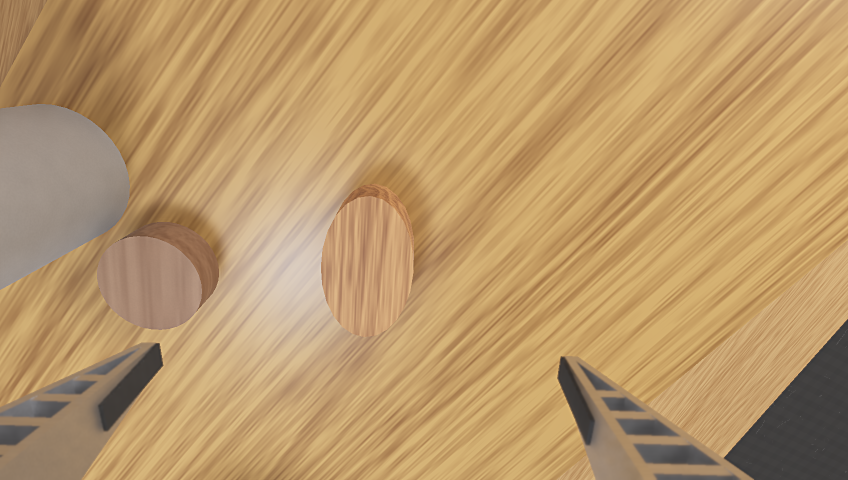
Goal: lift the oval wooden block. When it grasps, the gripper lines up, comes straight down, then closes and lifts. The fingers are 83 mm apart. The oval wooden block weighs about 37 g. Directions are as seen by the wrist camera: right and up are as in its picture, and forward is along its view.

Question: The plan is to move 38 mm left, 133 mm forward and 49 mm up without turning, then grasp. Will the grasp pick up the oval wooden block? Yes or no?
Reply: No

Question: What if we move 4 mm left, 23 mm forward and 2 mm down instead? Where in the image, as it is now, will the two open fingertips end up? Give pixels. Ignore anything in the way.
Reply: [193, 339] and [518, 350]

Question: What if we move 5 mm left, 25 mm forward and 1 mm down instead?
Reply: [192, 336] and [513, 347]

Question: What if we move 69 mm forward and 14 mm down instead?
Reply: [266, 347] and [505, 355]

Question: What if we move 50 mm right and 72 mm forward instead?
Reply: [412, 307] and [645, 315]

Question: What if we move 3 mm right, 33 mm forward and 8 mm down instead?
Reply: [236, 355] and [538, 365]

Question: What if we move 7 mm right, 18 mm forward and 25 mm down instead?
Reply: [227, 439] and [565, 449]

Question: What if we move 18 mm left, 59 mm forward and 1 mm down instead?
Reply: [201, 316] and [454, 324]
